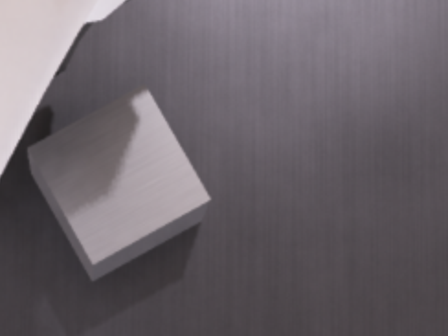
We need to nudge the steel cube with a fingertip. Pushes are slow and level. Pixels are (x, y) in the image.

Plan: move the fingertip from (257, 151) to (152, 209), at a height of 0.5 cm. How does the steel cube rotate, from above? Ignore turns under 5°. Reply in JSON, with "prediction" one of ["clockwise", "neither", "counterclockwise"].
{"prediction": "clockwise"}
